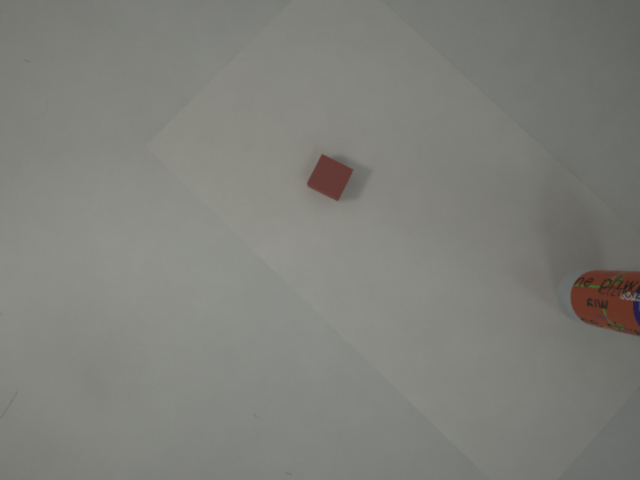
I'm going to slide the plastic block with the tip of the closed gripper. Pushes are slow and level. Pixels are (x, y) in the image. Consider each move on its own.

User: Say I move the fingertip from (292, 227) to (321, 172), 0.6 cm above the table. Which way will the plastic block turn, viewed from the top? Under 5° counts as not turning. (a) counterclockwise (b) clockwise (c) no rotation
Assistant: b

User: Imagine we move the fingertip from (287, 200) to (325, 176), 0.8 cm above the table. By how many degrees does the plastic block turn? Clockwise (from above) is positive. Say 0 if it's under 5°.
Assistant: 33

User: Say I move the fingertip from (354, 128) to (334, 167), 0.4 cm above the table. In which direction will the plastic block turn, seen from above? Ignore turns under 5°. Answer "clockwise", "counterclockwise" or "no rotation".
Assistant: no rotation

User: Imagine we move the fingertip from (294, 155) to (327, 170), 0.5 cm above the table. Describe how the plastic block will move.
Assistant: It slides, and turns clockwise by about 35° (seen from above).

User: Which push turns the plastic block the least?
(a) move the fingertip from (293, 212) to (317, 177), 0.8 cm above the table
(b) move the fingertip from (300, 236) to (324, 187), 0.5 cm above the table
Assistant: (b)

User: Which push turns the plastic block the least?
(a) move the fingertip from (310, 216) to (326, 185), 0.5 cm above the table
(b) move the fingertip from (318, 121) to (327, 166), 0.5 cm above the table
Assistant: (a)
